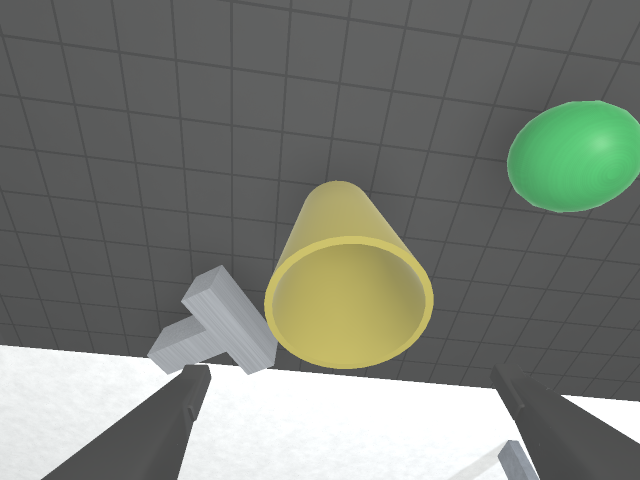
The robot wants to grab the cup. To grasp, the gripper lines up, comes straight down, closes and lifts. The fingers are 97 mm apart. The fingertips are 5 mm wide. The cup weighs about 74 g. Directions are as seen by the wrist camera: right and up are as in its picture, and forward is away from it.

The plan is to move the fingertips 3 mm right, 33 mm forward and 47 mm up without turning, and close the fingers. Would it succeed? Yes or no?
No

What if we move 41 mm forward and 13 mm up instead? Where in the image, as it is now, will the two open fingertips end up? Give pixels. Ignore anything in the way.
[240, 307] and [444, 306]

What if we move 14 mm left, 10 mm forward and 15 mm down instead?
[182, 398] and [439, 398]

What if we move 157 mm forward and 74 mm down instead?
[275, 381] and [389, 381]

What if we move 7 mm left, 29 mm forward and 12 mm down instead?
[217, 371] and [439, 371]

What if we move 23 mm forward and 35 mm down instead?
[230, 430] and [461, 430]

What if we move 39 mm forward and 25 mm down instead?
[239, 390] and [445, 389]

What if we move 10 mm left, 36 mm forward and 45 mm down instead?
[217, 435] and [427, 435]
